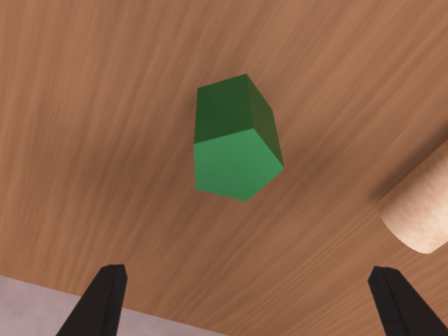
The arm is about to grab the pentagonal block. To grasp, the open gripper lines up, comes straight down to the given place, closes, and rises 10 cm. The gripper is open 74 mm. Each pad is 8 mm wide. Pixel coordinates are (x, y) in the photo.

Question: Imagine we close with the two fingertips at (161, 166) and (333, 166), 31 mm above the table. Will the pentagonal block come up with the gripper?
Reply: Yes
